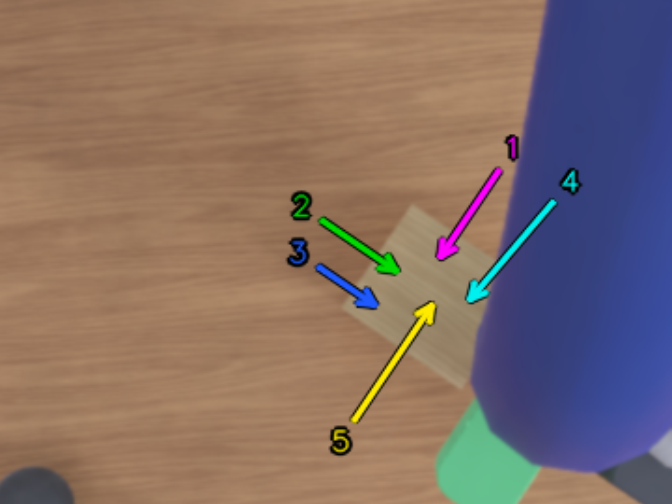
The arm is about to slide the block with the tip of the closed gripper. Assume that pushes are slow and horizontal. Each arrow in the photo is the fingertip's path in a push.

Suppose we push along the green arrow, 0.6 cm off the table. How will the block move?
It slides along with almost no turn.
